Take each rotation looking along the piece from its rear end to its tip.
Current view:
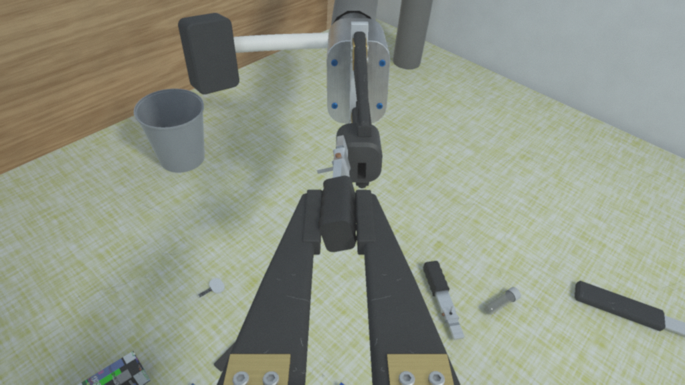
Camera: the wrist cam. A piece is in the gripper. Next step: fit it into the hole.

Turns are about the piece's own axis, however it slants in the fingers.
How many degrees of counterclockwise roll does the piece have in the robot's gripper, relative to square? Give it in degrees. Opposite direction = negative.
+15

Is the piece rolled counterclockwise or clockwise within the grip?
Counterclockwise
